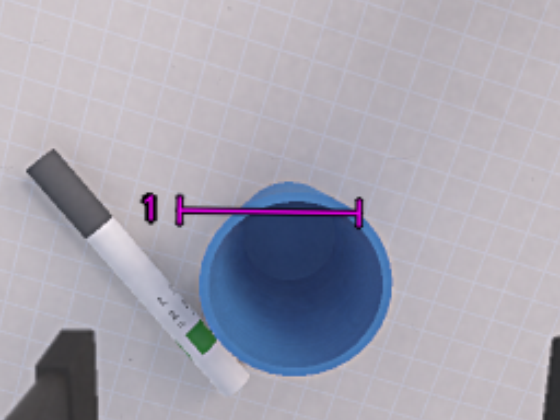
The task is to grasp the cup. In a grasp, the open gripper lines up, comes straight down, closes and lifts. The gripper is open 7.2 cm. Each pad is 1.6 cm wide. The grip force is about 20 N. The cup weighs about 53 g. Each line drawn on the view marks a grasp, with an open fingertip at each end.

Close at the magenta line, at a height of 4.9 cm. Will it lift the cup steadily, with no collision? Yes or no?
No
